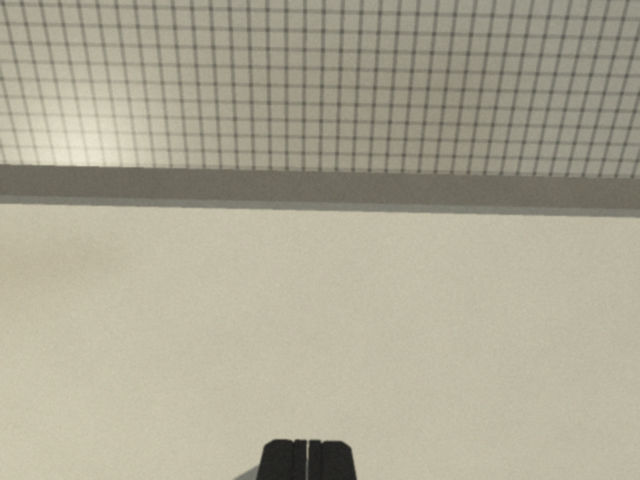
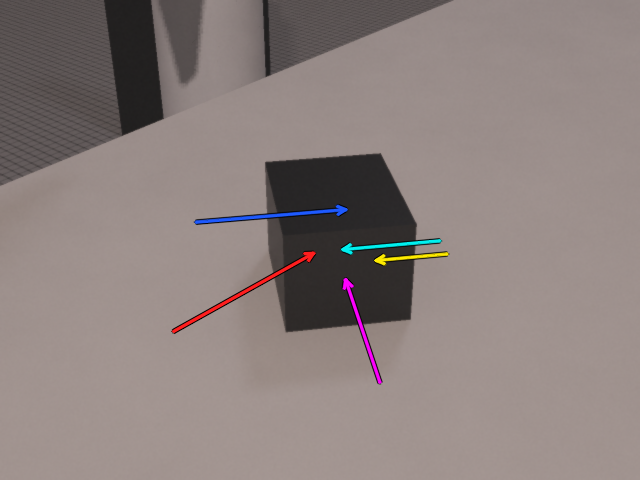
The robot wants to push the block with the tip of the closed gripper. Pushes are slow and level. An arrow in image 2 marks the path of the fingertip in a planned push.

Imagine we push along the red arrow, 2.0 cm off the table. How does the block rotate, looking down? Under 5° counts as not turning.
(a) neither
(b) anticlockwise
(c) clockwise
b
